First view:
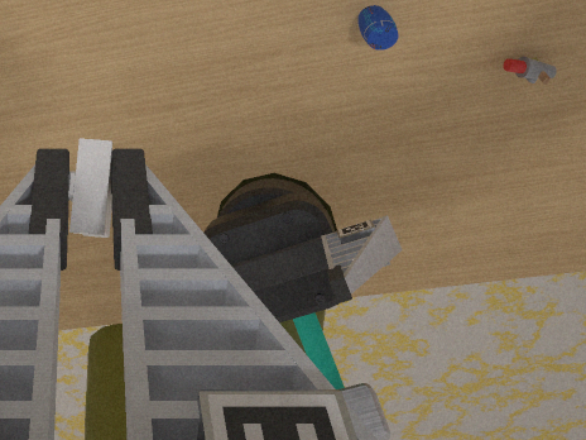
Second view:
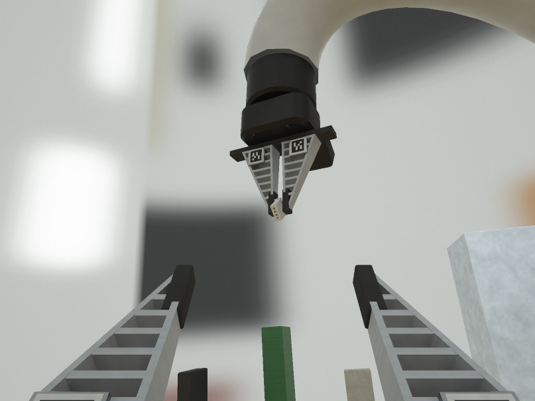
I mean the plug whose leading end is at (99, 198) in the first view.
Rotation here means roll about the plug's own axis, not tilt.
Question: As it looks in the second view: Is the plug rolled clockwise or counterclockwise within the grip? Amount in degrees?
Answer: Counterclockwise, 6°
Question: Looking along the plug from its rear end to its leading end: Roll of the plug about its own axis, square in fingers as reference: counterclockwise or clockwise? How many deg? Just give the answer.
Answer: Clockwise, 6°
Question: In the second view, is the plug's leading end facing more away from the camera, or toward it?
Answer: Toward
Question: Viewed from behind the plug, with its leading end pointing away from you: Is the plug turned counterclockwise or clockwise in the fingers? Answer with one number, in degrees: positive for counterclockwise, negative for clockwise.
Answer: -6
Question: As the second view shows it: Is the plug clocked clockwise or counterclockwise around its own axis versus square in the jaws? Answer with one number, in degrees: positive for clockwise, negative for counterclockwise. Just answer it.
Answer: -6
